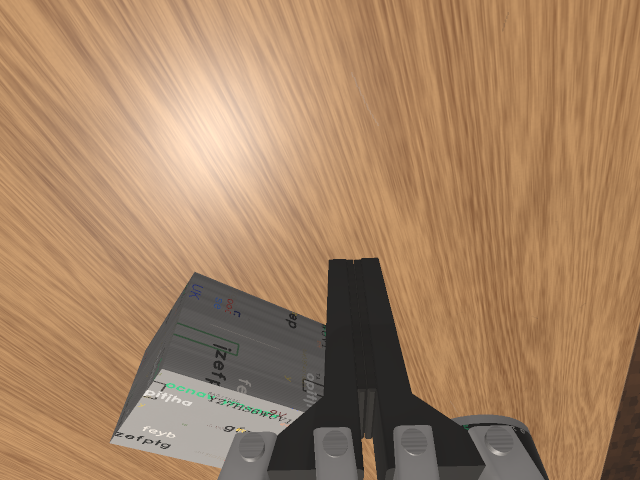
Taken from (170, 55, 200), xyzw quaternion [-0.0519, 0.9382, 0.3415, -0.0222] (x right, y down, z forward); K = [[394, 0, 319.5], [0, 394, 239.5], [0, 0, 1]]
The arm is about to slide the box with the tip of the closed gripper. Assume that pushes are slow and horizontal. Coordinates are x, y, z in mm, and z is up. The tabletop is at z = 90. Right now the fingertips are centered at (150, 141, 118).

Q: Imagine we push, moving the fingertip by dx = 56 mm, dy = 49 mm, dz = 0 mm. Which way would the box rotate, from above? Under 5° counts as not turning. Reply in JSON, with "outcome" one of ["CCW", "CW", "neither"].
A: {"outcome": "CCW"}

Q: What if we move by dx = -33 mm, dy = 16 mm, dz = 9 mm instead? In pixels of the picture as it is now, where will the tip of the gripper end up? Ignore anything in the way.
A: (449, 351)

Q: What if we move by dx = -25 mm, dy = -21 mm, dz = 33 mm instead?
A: (500, 341)
